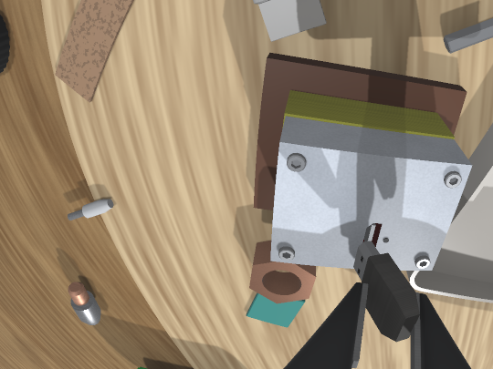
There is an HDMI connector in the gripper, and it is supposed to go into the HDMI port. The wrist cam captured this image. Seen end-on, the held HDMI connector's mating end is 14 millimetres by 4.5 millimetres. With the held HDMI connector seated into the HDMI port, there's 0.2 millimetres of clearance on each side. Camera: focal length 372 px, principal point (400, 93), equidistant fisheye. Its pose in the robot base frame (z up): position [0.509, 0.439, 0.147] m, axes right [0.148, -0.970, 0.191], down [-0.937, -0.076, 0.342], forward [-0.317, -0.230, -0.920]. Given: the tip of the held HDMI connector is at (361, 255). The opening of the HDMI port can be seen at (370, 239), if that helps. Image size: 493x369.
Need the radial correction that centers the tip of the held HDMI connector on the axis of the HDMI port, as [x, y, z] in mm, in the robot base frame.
[6.0, -3.0, 0.0]

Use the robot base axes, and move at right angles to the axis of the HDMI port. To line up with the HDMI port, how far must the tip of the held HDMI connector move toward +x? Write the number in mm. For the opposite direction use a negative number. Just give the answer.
6.0

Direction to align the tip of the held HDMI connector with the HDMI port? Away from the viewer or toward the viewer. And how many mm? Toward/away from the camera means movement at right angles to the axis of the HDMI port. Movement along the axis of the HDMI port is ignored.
Toward, 5.2 mm

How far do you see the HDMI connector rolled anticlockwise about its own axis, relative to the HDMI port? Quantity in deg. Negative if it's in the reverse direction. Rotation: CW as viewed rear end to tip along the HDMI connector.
0

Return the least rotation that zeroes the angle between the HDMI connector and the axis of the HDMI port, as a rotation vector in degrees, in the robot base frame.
[-18, 2, 0]

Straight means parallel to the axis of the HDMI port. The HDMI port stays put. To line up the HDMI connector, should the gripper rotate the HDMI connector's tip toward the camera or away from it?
Rotate the tip 6° away from the camera.

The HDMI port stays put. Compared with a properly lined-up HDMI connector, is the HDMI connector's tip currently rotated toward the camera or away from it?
The tip is rotated 6° toward the camera.

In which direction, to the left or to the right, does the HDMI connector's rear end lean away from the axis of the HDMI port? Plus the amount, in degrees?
Right, 17°

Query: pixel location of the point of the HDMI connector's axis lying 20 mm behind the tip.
(387, 298)

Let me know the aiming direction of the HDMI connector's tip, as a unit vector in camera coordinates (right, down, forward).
[-0.47, -0.38, 0.80]

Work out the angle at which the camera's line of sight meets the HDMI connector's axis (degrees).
53°

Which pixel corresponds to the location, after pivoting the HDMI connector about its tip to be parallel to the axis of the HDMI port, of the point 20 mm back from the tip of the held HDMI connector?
(368, 300)

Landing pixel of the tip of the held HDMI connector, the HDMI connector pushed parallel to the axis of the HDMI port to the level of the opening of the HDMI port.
(360, 251)
